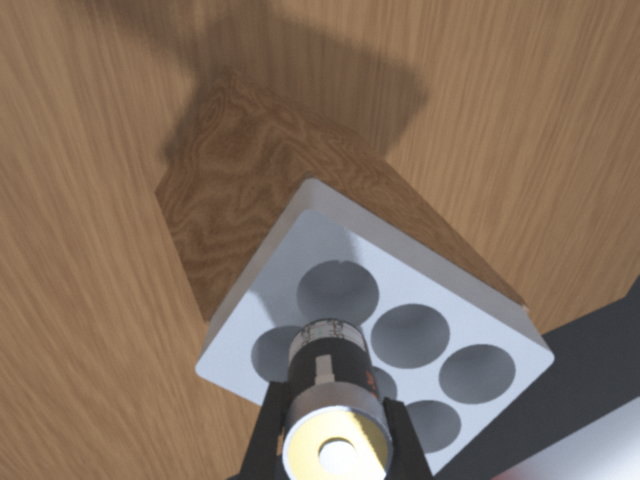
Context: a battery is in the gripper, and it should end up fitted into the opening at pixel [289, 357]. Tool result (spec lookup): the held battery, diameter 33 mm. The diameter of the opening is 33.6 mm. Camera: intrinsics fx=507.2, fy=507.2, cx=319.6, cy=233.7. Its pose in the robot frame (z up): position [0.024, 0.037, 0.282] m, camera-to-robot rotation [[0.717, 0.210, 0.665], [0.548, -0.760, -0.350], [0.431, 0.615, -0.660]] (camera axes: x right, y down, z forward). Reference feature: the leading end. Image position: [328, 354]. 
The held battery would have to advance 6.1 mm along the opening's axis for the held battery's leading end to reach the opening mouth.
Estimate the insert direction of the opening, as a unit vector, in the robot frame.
[0.51, 0.00, -0.86]

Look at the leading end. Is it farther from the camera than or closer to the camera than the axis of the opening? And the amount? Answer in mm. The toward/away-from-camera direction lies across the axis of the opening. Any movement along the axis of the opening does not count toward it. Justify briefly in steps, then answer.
Leading end at [328, 354], opening at [289, 357]
Gap along the axis ≈ 6.1 mm
Pushed straight in, it lands at [328, 345]
Its miss has a component of 13.5 px closer to the camera
Scale that way ≈ 1.9 px/mm
Offset = 13.5 / 1.9 = 7.1 mm
Answer: Closer, 7.1 mm

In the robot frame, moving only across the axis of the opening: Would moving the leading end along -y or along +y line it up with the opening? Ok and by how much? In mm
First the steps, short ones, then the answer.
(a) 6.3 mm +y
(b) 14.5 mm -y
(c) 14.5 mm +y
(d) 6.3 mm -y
Move right ≈ -16.3 mm, along [0.73, 0.52, 0.44]
Move farther from the camera ≈ 7.1 mm, along [0.45, -0.85, 0.27]
y: -16.3 × 0.52 + 7.1 × -0.85 = -14.5 mm
Answer: b

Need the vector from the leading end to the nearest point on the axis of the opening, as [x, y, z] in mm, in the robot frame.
[-8.8, -14.6, -5.3]

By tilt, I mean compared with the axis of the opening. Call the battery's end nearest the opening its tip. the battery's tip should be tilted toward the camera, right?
yes

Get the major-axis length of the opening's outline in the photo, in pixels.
78 px

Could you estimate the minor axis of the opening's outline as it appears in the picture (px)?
63 px

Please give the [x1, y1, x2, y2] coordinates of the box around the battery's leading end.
[289, 317, 368, 389]

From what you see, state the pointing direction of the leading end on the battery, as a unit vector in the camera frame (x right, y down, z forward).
[-0.03, -0.26, 0.97]

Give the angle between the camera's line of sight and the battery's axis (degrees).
29°

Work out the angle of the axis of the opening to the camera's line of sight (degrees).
39°

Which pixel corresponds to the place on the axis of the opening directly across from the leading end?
[289, 367]

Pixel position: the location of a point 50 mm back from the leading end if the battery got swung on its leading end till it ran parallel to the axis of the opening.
[331, 452]
